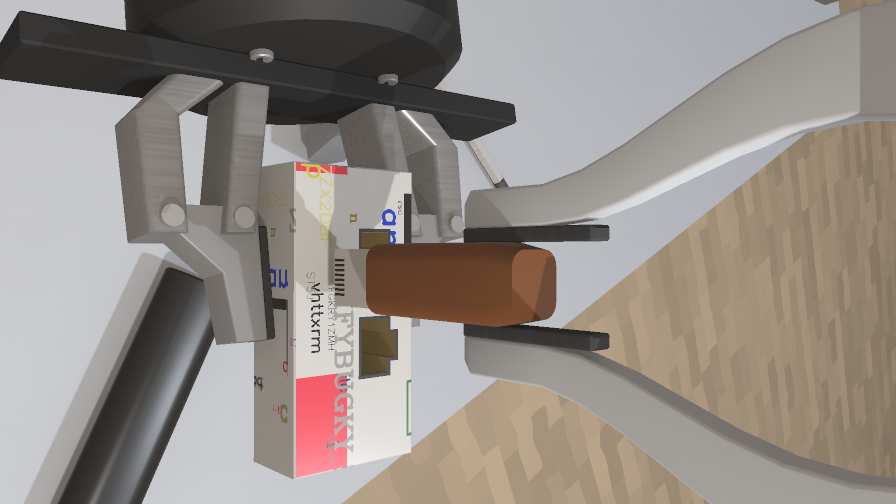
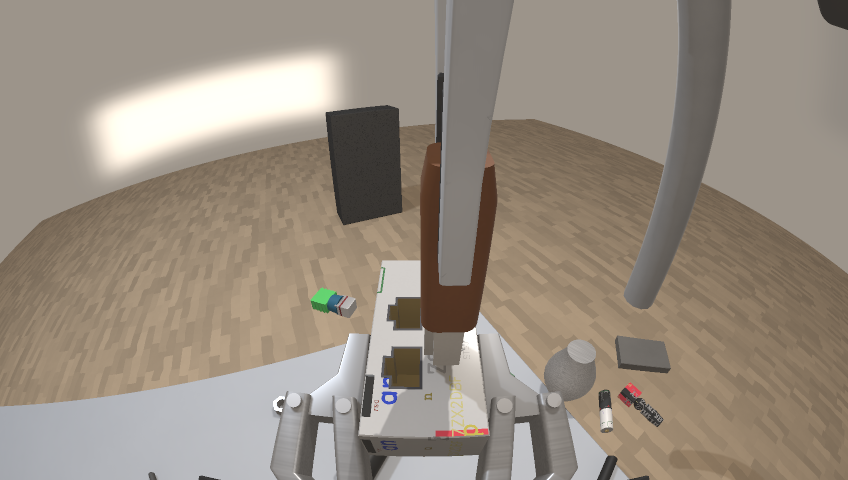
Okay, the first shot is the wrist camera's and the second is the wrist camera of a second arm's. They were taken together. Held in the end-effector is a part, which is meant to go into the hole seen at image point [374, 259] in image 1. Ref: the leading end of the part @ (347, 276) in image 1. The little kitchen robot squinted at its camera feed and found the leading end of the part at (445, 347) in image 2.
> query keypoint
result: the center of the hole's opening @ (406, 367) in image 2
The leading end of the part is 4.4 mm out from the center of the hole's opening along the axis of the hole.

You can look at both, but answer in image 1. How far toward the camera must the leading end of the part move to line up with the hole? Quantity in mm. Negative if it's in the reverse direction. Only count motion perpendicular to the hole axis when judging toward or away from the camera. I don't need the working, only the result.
-10.2
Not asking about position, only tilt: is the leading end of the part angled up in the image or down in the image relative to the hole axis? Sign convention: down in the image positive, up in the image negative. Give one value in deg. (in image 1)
0
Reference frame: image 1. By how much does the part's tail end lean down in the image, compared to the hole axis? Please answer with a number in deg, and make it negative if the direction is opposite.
0
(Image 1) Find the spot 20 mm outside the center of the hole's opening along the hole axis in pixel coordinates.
(433, 260)
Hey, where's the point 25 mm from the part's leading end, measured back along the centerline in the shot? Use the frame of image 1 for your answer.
(423, 280)
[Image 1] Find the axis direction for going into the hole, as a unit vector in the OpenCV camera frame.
[-0.66, 0.00, 0.75]
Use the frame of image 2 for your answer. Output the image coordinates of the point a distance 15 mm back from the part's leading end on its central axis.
(448, 310)
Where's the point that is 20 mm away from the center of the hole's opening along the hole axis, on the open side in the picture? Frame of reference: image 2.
(402, 320)
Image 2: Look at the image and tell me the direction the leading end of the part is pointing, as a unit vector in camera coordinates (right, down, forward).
[0.00, 0.80, 0.59]
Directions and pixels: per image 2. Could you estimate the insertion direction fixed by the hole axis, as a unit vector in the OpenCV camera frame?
[0.00, 0.81, 0.59]
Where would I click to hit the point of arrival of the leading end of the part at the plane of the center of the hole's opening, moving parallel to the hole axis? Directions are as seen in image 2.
(444, 356)
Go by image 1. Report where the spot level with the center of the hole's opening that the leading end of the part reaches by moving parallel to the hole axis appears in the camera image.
(335, 276)
